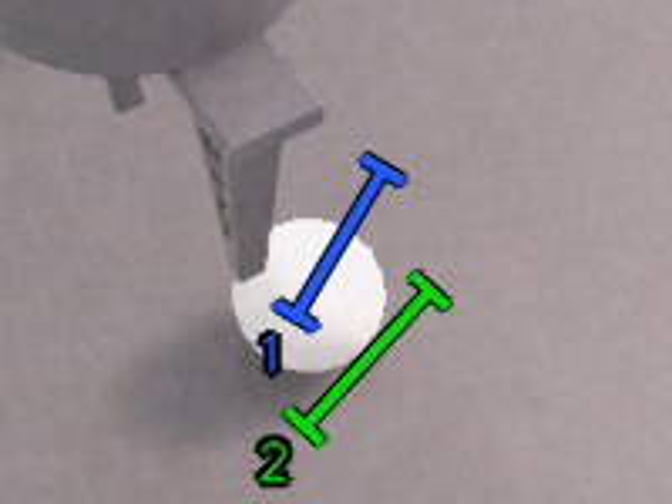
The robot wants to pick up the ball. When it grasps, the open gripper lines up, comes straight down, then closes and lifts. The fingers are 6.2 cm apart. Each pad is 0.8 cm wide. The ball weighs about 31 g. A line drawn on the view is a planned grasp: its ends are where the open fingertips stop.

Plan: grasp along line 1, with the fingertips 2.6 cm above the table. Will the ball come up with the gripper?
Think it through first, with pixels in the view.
Open fingertips: (295, 315) and (383, 169)
Way in: a finger hits the ball at (290, 283).
Answer: No
